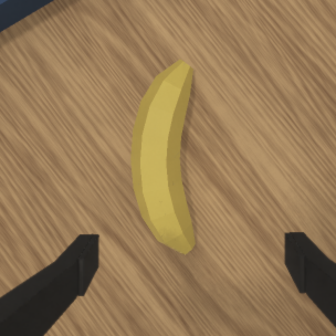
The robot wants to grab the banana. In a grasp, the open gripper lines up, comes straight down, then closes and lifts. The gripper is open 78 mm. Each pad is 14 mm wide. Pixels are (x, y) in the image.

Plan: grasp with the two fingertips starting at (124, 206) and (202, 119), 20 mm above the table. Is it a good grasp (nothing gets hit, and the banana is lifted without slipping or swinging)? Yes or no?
No
